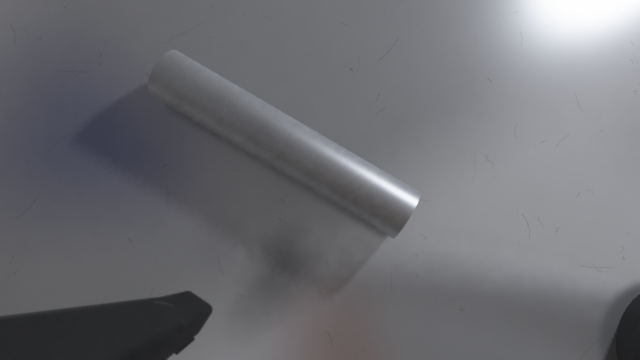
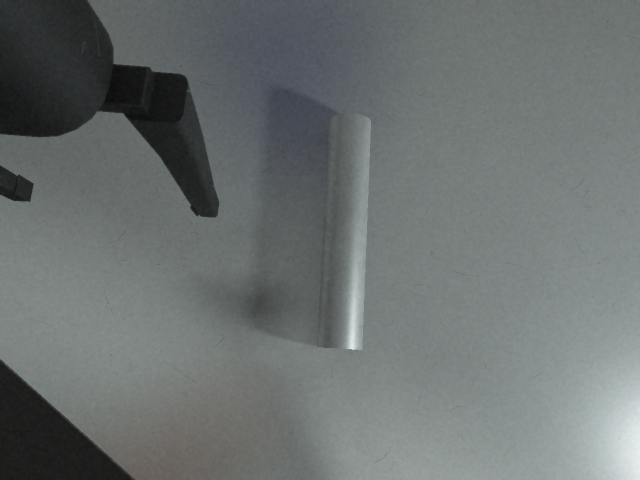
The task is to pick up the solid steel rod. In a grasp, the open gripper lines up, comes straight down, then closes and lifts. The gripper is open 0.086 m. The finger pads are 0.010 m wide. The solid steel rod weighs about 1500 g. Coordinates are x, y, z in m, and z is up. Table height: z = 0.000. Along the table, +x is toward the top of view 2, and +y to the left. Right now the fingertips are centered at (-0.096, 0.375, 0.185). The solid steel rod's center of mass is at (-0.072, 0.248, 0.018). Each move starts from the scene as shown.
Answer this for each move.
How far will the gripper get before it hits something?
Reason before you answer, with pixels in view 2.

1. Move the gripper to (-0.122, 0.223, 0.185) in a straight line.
Path of the gripper's tip: (114, 199) to (411, 248)
Height above the table: 0.185 m to 0.185 m
Nothing is in the way.
Answer: All the way

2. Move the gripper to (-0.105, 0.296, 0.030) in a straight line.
Path of the gripper's tip: (114, 199) to (285, 268)
Height above the table: 0.185 m to 0.030 m
After 0.169 m, a finger hits the solid steel rod at (344, 266).
Answer: About 0.169 m

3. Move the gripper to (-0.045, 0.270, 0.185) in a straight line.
Path of the gripper's tip: (114, 199) to (319, 108)
Height above the table: 0.185 m to 0.185 m
Nothing is in the way.
Answer: All the way
